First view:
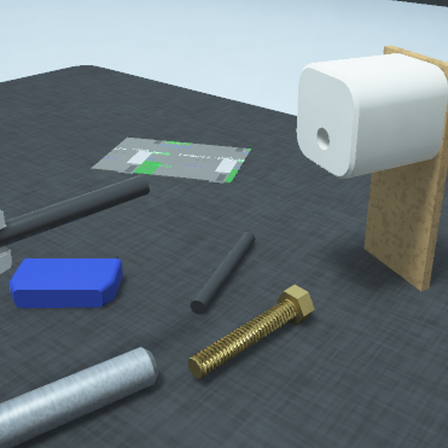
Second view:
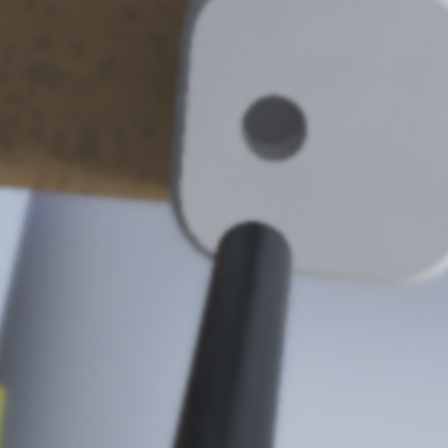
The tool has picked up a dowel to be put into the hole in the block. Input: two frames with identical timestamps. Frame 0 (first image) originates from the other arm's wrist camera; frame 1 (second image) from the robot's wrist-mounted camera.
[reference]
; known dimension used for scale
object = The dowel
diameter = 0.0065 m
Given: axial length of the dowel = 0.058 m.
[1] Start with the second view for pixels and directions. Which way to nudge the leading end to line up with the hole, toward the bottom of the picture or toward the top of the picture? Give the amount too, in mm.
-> Down, 0.1 mm
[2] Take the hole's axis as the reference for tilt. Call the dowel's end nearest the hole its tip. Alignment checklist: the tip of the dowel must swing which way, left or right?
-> left
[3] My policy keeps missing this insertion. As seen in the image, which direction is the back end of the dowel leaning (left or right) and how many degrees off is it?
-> Left, 5.0 degrees
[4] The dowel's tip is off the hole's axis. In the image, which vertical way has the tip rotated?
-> Up
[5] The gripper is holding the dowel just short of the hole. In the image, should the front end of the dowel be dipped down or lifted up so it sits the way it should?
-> down
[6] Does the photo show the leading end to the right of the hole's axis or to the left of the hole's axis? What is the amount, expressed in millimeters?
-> Left, 4.1 mm
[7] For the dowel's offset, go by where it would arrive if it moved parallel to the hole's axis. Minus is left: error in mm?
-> -4.1 mm
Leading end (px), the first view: [144, 184]
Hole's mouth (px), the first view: [323, 138]
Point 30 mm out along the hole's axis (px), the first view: [251, 152]
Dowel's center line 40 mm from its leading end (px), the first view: [16, 229]
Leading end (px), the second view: [253, 259]
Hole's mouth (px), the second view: [274, 128]
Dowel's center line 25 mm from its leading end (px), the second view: [230, 403]
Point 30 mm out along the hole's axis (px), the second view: [284, 173]
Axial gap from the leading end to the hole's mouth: 68.4 mm
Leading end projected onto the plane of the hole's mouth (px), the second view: [241, 127]
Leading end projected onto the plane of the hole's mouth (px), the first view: [322, 149]
